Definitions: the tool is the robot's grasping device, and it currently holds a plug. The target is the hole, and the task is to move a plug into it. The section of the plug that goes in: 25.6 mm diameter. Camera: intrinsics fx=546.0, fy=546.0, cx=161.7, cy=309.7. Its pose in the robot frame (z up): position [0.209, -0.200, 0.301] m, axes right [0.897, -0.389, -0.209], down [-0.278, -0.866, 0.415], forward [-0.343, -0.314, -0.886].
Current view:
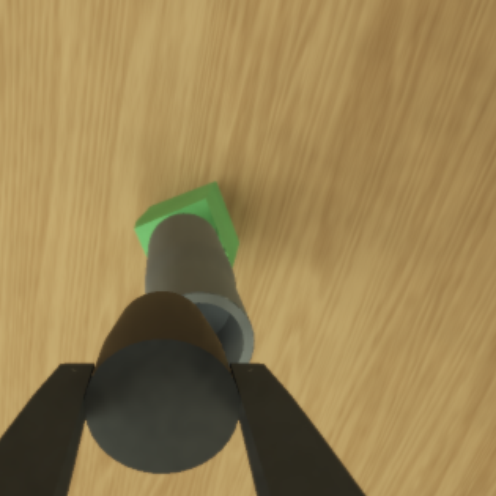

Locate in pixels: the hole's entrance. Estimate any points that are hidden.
(199, 344)

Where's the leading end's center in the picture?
(161, 333)

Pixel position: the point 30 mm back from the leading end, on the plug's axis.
(162, 401)

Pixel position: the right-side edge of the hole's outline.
(243, 340)

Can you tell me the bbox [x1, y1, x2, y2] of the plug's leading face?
[116, 291, 207, 374]

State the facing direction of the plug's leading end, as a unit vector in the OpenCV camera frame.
[0.00, -0.36, 0.93]

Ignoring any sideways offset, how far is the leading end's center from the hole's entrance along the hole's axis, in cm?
2.98 cm

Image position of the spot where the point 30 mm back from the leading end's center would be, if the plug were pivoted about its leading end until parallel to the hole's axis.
(161, 397)

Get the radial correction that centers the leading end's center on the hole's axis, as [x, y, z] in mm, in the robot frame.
[3.9, -18.7, -0.9]

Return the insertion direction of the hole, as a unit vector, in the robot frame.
[-0.23, 0.00, -0.97]

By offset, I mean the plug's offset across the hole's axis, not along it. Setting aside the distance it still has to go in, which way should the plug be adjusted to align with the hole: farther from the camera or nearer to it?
Farther

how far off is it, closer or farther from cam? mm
closer, 16.6 mm

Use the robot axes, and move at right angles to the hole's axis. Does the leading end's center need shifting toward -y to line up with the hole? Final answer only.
yes

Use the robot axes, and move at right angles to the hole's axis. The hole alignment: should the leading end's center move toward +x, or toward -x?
+x

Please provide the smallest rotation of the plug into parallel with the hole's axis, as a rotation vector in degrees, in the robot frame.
[-1, 0, 0]

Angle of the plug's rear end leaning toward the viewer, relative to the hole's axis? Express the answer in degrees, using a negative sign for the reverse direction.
-1.4
